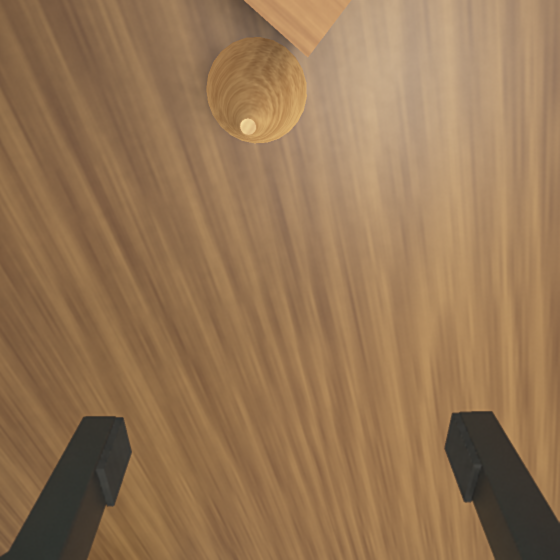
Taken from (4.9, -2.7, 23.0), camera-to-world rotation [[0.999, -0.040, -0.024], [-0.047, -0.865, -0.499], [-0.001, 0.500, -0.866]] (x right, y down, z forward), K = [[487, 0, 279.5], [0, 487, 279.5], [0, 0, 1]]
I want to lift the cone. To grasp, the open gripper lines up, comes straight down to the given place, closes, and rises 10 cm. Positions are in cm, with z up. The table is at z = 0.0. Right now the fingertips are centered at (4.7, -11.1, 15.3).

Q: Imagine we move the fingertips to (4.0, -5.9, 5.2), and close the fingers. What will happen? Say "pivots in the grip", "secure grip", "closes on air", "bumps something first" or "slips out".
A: secure grip

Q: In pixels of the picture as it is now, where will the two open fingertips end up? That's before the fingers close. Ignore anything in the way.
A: (159, 107) and (362, 103)
